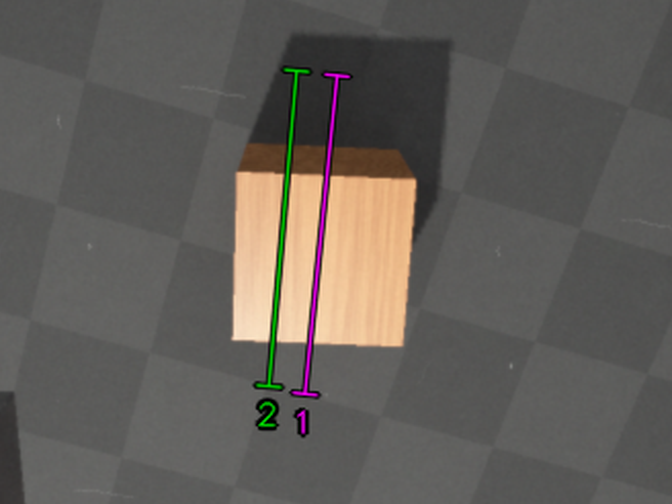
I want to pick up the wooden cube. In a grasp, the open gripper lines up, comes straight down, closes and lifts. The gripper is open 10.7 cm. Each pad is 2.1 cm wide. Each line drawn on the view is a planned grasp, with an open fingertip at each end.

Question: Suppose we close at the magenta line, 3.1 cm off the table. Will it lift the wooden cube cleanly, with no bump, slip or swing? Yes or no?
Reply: Yes
